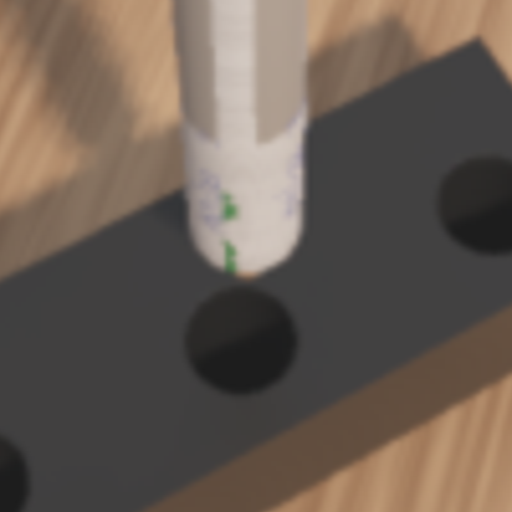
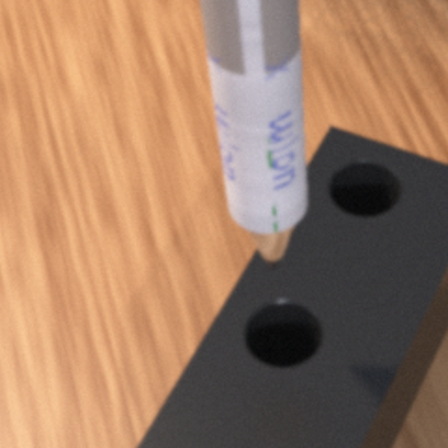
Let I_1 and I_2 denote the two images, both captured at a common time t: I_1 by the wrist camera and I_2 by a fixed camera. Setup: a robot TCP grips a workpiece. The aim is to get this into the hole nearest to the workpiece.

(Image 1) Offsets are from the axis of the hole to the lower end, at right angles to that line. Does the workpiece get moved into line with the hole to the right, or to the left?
left
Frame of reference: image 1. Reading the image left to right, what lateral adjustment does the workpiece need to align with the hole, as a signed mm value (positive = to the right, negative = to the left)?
-1 mm
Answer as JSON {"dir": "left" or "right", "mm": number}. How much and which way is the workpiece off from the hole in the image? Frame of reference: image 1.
{"dir": "right", "mm": 1}
